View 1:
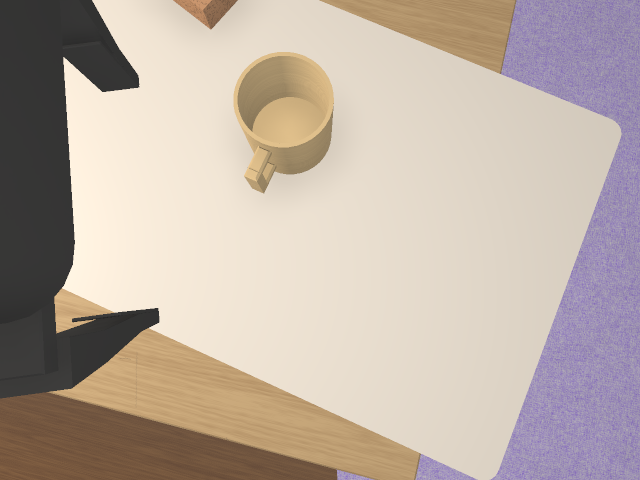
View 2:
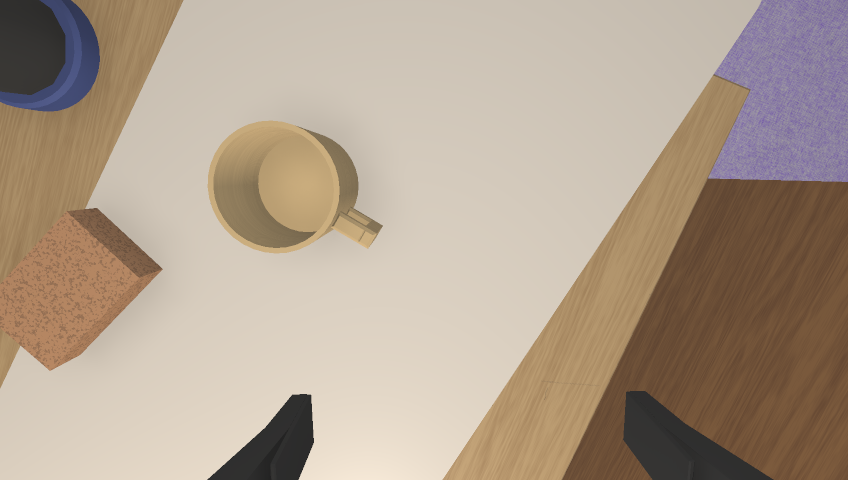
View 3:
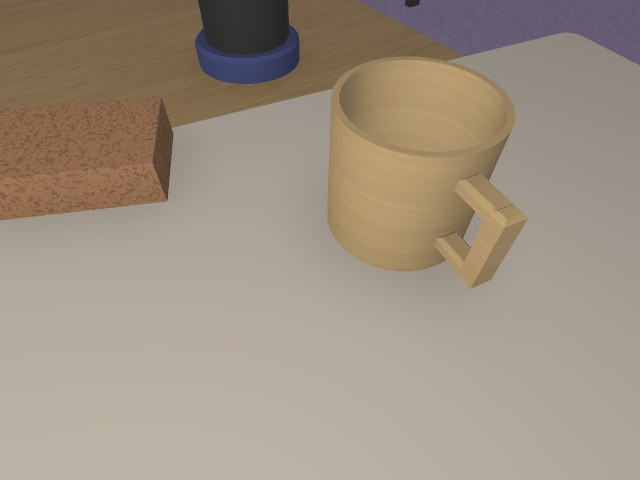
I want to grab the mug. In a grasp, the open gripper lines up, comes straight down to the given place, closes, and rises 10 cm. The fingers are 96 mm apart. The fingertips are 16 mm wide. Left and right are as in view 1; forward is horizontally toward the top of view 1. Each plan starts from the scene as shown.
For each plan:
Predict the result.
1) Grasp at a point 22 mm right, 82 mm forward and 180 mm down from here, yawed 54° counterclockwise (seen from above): It's held firmly, and lifts cleanly.
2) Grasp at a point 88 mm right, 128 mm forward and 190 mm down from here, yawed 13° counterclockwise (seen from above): It slips out as the fingers close.
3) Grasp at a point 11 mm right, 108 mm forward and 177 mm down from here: A finger hits the mug on the way in.
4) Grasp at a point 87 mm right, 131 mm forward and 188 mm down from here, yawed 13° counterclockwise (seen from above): It slips out as the fingers close.
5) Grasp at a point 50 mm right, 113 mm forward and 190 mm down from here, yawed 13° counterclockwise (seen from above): It's held firmly, and lifts cleanly.
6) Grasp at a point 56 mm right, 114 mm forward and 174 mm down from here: It's held firmly, and lifts cleanly.
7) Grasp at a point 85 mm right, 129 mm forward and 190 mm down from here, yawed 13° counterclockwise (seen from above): It slips out as the fingers close.
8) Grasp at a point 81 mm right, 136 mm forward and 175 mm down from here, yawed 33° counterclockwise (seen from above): It slips out as the fingers close.
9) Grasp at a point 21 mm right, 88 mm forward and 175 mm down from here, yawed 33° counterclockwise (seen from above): It's held firmly, and lifts cleanly.
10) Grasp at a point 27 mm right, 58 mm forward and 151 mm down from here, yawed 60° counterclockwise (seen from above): The fingers miss it, and close on air.
